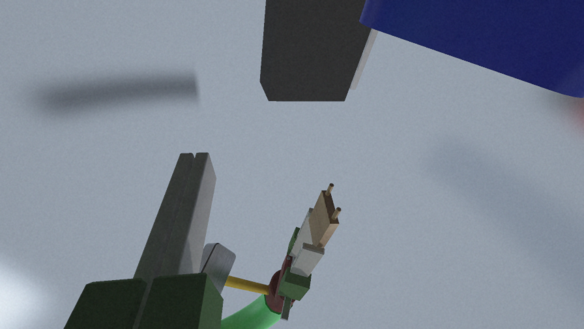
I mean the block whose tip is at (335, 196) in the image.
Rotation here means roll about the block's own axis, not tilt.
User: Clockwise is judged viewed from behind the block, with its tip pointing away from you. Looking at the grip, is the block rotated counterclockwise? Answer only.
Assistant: No
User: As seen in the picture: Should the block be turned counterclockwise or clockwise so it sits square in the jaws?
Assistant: Clockwise
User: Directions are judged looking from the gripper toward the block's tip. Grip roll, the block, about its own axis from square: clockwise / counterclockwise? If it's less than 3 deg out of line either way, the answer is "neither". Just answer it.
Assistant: Clockwise
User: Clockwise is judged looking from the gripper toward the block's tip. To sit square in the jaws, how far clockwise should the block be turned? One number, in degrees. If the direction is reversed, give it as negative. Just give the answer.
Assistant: -18
